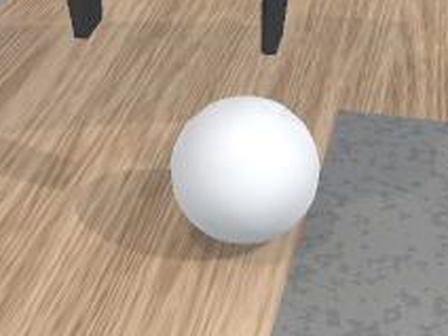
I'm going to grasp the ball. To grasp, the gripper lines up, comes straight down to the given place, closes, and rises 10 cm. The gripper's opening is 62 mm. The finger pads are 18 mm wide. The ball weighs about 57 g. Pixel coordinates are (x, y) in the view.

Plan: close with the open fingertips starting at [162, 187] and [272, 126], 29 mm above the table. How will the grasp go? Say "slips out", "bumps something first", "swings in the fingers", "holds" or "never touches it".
holds
